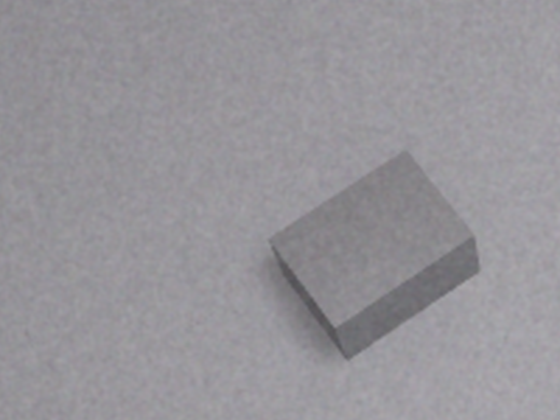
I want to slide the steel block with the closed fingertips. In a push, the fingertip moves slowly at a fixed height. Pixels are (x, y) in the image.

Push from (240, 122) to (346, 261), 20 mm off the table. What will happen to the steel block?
It slides, and turns counterclockwise by about 30° (seen from above).
